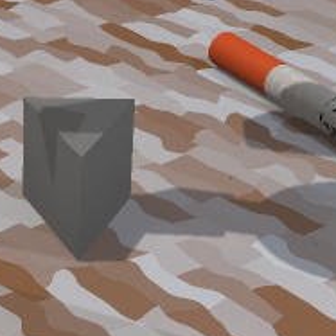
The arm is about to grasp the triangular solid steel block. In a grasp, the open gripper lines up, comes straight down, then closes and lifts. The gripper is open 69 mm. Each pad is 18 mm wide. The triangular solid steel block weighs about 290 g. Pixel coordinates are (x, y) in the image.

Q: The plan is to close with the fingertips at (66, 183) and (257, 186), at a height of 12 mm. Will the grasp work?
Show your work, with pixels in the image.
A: Way in: a finger hits the triangular solid steel block at (53, 103).
Answer: No
